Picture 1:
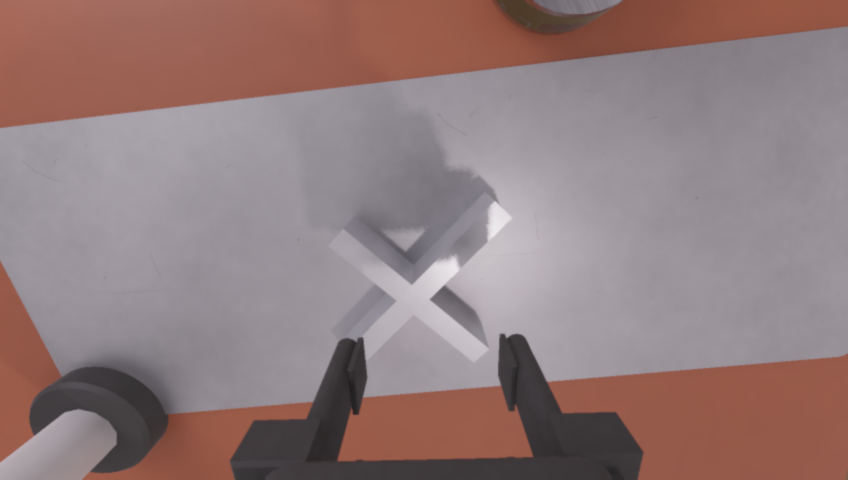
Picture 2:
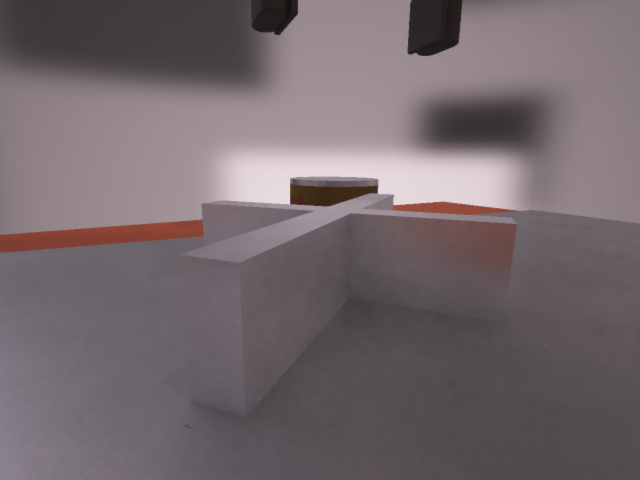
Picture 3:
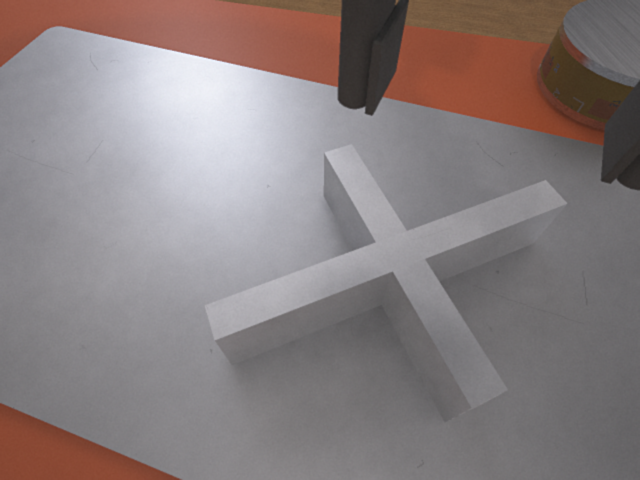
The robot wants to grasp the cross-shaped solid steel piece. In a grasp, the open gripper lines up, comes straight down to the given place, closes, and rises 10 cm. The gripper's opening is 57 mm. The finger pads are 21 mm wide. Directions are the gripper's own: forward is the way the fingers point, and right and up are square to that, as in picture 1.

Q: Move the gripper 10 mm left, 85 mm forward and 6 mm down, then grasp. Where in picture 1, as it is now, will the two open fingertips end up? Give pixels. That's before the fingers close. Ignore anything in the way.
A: (373, 286) and (457, 283)

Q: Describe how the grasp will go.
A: It's held firmly, and lifts cleanly.

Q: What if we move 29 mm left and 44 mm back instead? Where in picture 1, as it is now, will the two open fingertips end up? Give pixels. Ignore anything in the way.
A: (246, 452) and (432, 448)

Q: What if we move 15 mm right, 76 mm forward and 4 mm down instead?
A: (408, 287) and (496, 284)
